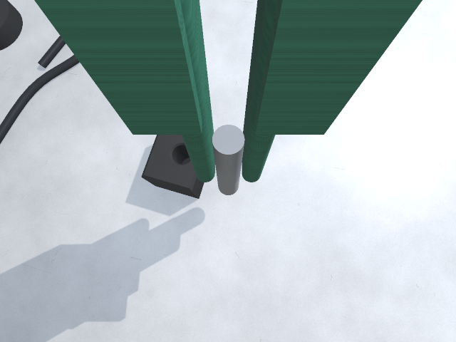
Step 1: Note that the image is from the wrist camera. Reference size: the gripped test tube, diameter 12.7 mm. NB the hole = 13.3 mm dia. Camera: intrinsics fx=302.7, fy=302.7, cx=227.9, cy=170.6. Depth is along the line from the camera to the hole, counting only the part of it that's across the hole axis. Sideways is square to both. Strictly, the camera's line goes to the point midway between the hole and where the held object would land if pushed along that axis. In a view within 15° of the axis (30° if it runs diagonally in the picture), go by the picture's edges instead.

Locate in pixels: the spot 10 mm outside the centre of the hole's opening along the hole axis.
(178, 149)

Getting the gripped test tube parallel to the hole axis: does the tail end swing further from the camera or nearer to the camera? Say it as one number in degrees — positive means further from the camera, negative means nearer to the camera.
-2

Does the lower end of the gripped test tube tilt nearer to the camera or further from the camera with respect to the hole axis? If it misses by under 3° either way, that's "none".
none

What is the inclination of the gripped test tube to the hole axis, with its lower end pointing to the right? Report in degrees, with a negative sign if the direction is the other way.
-4

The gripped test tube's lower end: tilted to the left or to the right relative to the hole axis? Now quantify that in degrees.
left, 4°

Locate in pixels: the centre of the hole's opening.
(181, 153)

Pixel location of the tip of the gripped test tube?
(228, 185)

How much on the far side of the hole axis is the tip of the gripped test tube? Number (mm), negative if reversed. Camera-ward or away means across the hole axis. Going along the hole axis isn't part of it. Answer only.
-34.4

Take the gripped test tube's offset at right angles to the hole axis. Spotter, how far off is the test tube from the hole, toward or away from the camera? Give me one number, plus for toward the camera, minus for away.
+34.4 mm

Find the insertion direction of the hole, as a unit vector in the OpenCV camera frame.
[0.05, 0.23, 0.97]

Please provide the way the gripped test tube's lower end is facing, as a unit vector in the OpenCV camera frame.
[0.00, 0.30, 0.96]

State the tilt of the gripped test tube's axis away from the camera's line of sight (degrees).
14°

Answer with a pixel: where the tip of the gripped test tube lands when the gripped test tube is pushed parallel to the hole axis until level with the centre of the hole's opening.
(228, 187)

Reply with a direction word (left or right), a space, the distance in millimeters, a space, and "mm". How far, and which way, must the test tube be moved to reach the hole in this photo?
left 16.7 mm

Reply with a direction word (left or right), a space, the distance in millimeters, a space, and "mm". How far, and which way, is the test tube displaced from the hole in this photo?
right 16.7 mm
